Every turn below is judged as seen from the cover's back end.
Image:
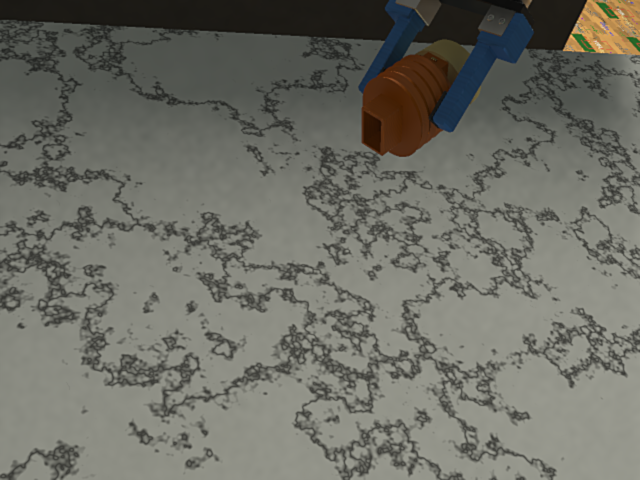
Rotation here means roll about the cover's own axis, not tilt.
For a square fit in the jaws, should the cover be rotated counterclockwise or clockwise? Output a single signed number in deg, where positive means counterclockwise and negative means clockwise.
-9.3
